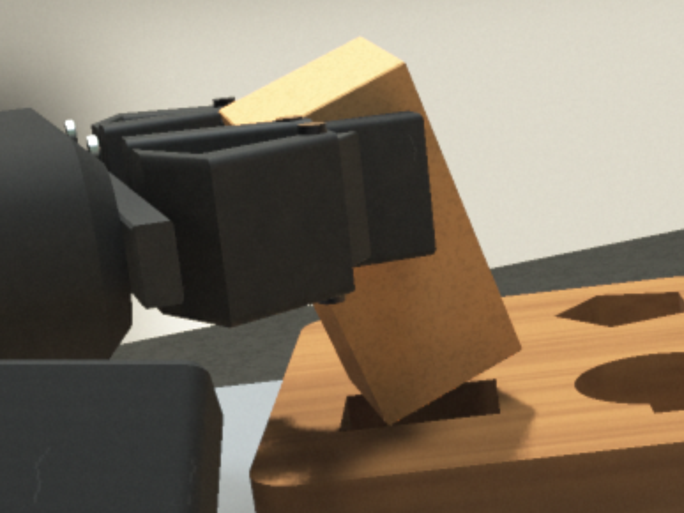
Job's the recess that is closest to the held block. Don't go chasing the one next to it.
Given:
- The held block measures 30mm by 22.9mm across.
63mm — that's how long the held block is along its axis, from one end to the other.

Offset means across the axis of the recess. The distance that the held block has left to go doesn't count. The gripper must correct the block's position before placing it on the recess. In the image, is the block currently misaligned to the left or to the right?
To the right
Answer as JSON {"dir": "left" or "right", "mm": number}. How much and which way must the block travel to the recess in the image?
{"dir": "left", "mm": 3.8}
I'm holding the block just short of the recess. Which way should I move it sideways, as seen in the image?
Left.
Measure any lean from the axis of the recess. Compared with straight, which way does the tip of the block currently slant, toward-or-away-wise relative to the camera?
Away from the camera
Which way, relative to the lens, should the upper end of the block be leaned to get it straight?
Away from the lens
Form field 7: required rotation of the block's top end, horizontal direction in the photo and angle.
Right, 15°
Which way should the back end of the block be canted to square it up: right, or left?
It should be canted right.
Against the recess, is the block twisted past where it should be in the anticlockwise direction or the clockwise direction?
anticlockwise
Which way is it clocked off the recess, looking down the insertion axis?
Counterclockwise
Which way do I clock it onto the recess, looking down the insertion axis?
Clockwise
